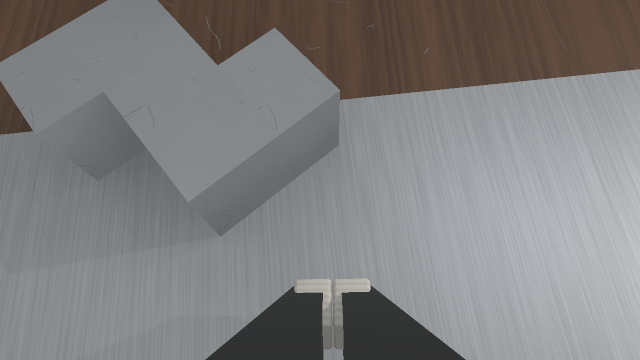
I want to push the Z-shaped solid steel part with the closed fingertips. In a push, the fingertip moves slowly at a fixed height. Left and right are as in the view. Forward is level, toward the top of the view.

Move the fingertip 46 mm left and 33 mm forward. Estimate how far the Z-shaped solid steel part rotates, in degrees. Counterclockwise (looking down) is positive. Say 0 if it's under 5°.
-21

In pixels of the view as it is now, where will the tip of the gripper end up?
(176, 176)
